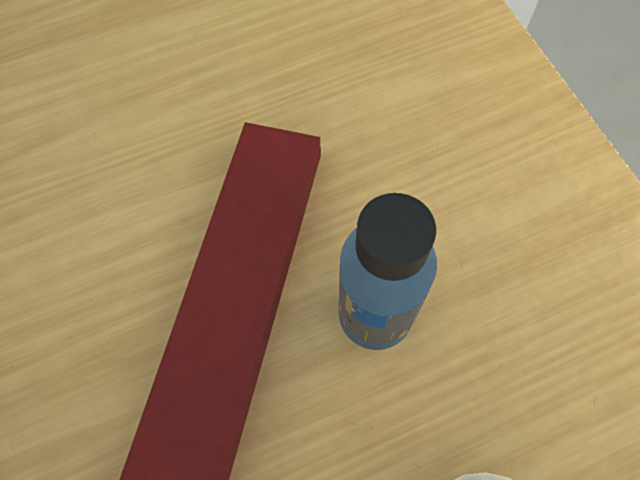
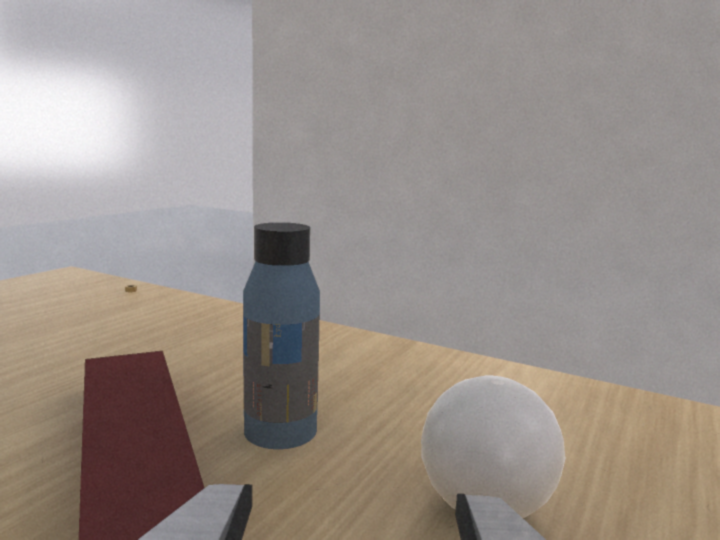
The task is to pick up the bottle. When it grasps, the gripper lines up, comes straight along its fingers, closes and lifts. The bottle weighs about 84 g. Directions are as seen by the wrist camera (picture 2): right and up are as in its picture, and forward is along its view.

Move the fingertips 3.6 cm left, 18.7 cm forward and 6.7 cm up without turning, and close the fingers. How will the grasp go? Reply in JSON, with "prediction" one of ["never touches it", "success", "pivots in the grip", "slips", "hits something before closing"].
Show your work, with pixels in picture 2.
Open fingertips: (250, 224) and (325, 227)
Their height above the table: 11.1 cm
Way in: clear.
The fingers overlap it by 2.2 cm from their tips.
Width at the pads: 2.7 cm
Once gripped, the pads press on it head-on.
Weight: about 84 g
Center of mass: (281, 343)
The pads can hold that.
Answer: {"prediction": "success"}

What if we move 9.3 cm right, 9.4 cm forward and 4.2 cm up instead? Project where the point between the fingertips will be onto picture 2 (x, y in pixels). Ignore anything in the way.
(620, 275)
